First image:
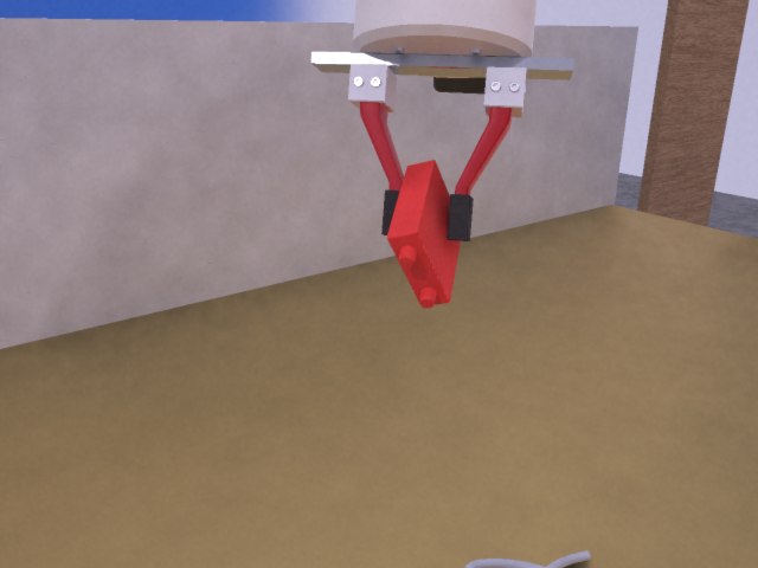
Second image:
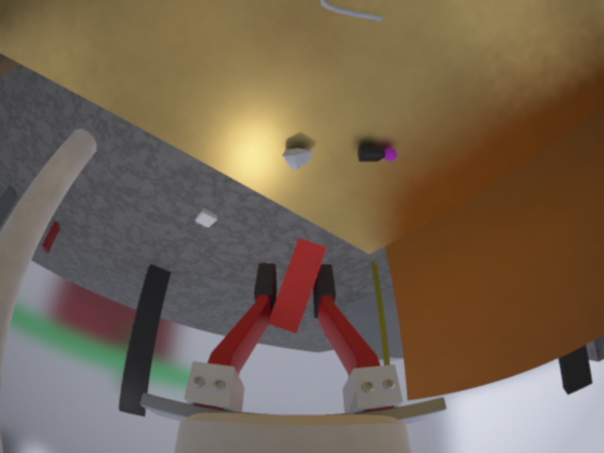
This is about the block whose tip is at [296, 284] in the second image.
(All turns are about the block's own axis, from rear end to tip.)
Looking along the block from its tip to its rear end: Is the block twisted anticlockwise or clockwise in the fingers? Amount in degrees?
Anticlockwise, 19 deg
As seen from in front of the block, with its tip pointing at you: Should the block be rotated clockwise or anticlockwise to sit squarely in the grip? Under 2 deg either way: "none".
Clockwise
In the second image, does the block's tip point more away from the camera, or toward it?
Away
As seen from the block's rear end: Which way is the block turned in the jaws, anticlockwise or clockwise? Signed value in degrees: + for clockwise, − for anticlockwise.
19
